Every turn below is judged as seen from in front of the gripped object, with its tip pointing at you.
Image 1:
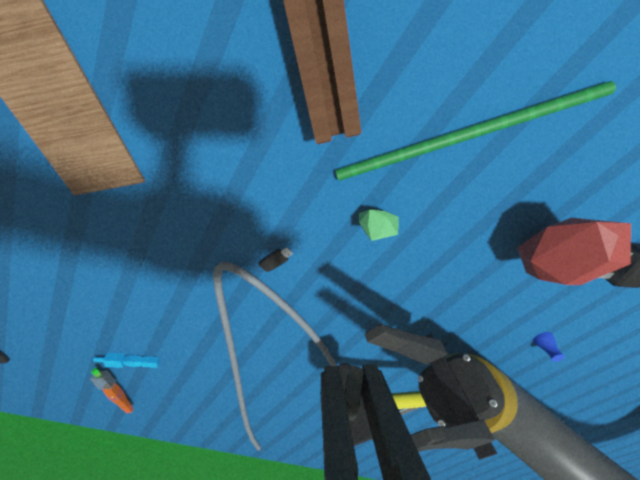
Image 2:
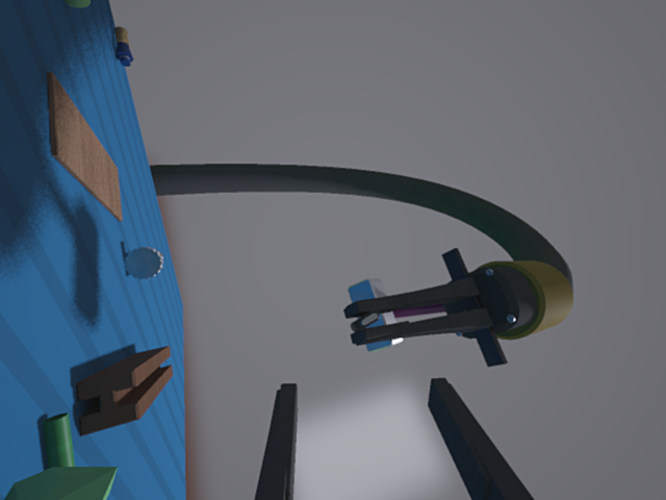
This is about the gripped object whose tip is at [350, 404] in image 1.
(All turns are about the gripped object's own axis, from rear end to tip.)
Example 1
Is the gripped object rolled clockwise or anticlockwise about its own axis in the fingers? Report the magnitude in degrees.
anticlockwise, 15.7°
